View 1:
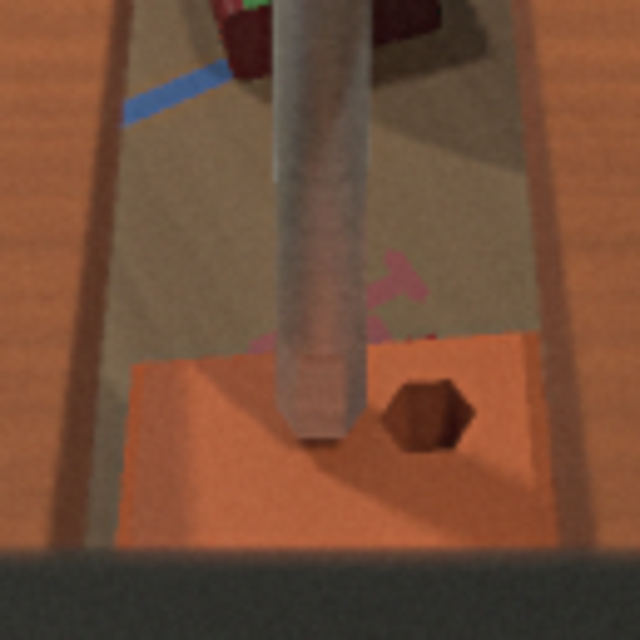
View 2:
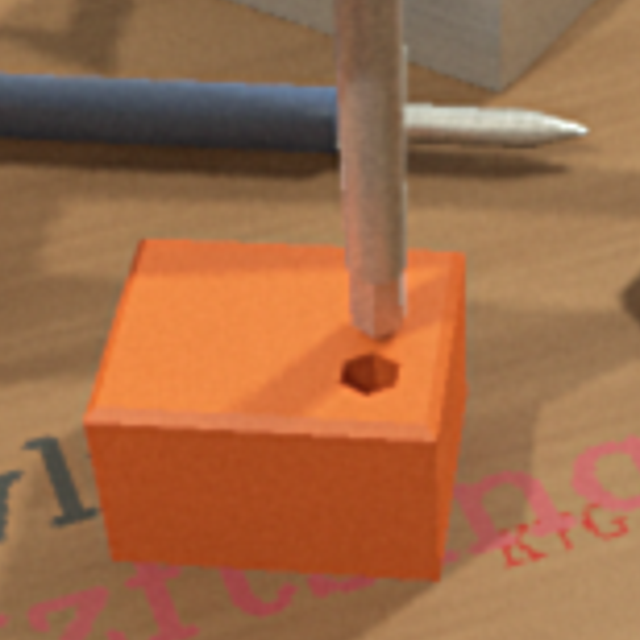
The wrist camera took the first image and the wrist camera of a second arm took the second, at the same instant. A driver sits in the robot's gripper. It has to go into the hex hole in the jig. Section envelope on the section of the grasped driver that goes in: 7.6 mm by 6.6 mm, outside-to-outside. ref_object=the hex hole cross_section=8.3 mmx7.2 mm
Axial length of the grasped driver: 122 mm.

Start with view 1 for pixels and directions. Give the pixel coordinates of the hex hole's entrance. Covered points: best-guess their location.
(427, 416)
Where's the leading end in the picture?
(321, 410)
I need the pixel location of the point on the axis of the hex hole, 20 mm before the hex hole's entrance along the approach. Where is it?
(402, 239)
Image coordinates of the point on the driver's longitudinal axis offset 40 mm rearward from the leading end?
(321, 29)
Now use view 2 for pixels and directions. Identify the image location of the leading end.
(378, 317)
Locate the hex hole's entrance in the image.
(369, 374)
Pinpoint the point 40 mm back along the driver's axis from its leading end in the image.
(370, 69)
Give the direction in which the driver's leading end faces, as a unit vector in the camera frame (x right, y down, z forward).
[0.03, 0.53, 0.85]
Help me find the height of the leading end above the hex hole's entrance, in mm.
1.6 mm
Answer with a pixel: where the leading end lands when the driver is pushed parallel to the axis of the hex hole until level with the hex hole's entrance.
(378, 327)
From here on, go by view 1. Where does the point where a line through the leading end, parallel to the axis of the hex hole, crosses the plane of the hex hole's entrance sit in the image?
(323, 424)
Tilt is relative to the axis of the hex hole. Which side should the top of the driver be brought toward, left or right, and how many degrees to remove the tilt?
Left, 6.9°
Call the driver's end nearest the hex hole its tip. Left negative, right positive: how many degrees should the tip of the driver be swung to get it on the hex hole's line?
6.9°
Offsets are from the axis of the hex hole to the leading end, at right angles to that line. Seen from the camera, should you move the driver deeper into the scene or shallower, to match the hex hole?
Shallower
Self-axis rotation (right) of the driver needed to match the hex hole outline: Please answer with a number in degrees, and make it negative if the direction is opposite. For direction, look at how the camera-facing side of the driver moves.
-0.4
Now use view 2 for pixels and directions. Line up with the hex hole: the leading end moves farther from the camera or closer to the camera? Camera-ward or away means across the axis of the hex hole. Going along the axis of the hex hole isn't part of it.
Closer
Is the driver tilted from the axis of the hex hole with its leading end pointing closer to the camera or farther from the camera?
Farther
